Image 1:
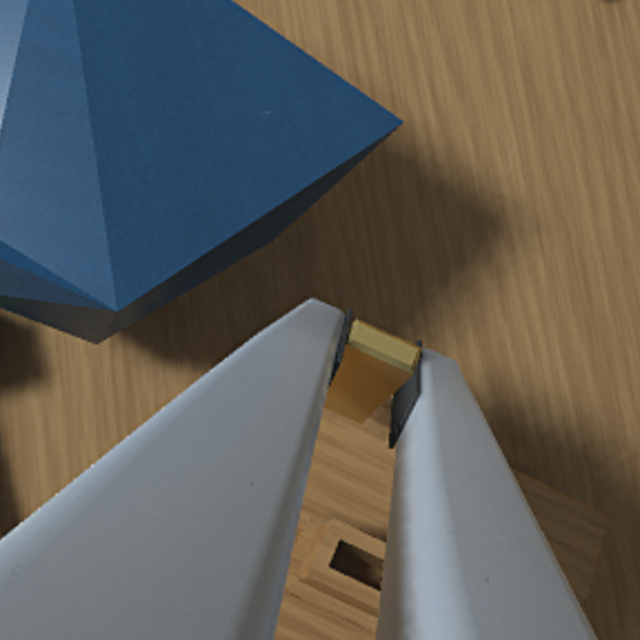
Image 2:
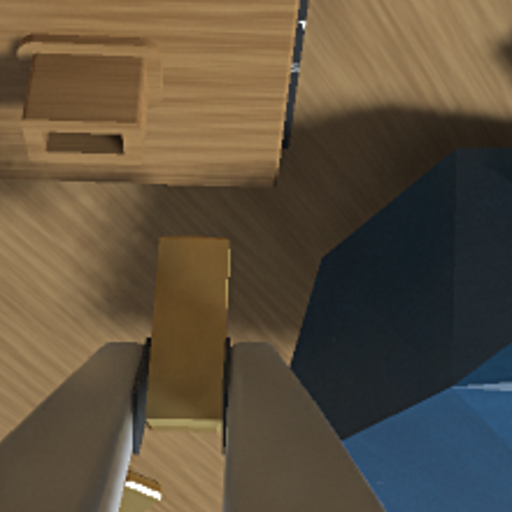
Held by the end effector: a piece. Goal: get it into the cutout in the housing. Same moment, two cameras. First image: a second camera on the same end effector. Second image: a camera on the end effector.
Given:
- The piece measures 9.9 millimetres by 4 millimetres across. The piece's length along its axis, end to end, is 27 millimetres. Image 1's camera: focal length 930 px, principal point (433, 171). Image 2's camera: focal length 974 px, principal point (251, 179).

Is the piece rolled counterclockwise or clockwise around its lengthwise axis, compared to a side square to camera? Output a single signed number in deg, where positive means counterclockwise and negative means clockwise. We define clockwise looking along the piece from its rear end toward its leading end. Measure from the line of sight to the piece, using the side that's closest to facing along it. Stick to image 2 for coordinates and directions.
4
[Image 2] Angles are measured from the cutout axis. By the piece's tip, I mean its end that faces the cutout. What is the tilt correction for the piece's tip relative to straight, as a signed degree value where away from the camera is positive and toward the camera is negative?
+5°
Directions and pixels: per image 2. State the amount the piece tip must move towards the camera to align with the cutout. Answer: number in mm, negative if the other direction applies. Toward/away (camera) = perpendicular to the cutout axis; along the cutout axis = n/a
19
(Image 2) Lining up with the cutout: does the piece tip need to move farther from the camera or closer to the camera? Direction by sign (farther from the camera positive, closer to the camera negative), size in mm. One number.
-19
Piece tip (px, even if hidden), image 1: (336, 401)
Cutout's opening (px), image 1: (364, 567)
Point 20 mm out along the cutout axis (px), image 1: (398, 558)
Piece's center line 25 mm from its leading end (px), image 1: (381, 350)
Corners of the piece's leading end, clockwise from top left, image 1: (314, 383), (363, 404), (357, 419), (308, 398)
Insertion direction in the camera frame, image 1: [-0.29, 0.42, 0.86]
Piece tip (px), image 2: (195, 240)
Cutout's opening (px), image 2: (83, 143)
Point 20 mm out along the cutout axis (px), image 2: (65, 279)
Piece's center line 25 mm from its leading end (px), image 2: (185, 410)
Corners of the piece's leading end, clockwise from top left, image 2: (165, 235), (224, 237), (224, 245), (166, 244)
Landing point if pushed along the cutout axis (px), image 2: (195, 230)
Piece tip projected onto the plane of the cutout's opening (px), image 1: (333, 403)
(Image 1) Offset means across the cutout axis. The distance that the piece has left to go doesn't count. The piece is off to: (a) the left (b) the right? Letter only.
a
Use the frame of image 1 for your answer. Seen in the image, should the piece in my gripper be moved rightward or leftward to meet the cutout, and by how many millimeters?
Rightward, 6 mm
